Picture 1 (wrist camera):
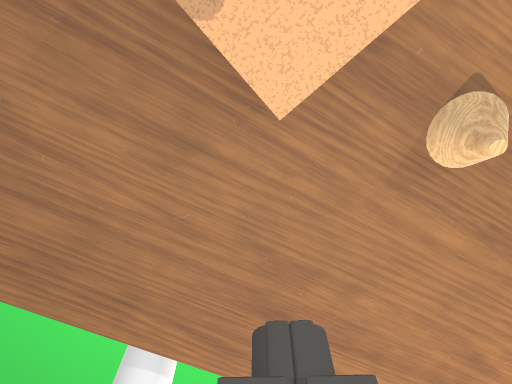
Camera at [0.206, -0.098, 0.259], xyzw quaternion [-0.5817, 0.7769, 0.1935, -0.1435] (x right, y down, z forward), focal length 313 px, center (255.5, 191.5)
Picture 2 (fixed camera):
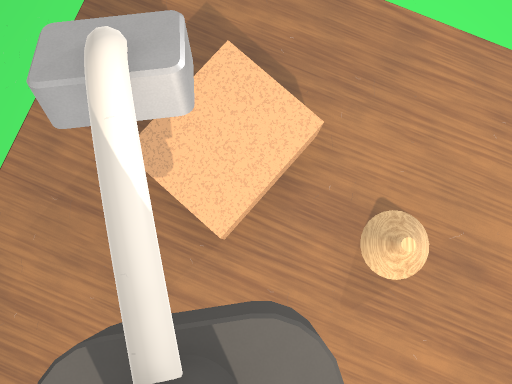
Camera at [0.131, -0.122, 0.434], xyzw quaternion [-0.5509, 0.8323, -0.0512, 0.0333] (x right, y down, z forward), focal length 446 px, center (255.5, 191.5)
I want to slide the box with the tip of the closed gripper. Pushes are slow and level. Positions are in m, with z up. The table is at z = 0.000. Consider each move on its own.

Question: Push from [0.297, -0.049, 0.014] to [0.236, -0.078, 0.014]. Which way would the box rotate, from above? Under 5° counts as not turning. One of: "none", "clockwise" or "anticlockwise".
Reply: anticlockwise

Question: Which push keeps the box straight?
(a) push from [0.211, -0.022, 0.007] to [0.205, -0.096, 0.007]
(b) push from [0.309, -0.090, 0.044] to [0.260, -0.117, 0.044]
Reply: (b)
